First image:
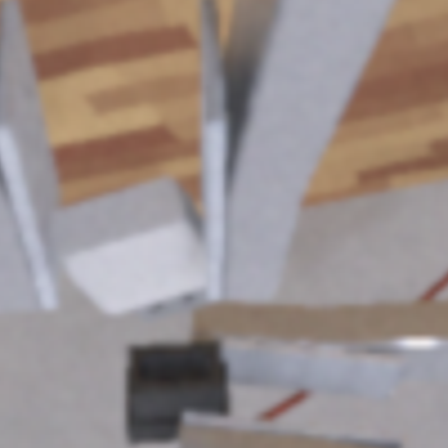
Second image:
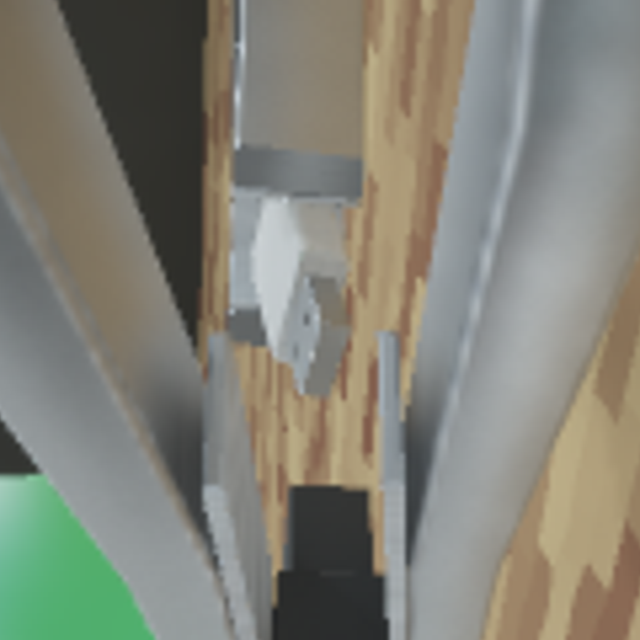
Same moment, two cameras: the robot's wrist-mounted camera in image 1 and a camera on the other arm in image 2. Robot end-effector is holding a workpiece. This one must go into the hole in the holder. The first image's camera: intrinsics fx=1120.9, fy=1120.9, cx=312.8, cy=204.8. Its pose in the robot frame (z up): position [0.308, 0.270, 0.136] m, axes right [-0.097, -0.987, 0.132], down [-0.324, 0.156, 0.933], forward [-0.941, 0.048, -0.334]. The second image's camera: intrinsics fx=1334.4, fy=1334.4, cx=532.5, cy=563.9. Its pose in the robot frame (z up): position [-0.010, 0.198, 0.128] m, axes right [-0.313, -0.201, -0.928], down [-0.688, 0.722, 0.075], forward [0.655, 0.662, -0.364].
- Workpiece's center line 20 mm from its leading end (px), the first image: (148, 260)
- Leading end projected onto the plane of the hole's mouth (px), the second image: (327, 522)
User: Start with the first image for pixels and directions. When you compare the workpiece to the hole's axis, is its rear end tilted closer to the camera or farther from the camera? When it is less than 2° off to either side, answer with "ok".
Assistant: Closer
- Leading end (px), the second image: (325, 362)
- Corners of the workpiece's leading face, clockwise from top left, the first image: (138, 298), (209, 276), (216, 302), (144, 324)
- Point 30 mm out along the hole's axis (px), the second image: (321, 352)
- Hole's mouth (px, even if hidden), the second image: (324, 528)
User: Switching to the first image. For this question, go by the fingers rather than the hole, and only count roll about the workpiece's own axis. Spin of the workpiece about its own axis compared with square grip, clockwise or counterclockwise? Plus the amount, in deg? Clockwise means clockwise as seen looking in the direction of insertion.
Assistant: 11.5° counterclockwise
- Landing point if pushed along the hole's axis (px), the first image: (181, 364)
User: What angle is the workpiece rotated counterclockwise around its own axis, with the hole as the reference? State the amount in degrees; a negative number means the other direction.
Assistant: 10.7
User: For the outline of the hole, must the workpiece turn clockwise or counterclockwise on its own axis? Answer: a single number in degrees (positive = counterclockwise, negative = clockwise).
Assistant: -10.7
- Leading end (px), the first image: (177, 300)
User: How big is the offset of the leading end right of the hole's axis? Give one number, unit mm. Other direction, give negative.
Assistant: 1.2
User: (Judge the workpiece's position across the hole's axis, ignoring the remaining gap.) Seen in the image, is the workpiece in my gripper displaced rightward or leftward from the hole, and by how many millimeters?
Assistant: Rightward, 1.2 mm
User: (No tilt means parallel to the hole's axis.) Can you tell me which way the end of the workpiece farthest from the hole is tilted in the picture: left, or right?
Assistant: Left
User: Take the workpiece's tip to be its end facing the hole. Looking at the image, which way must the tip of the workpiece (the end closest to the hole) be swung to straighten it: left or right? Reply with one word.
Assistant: left
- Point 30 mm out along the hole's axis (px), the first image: (168, 294)
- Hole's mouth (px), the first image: (174, 366)
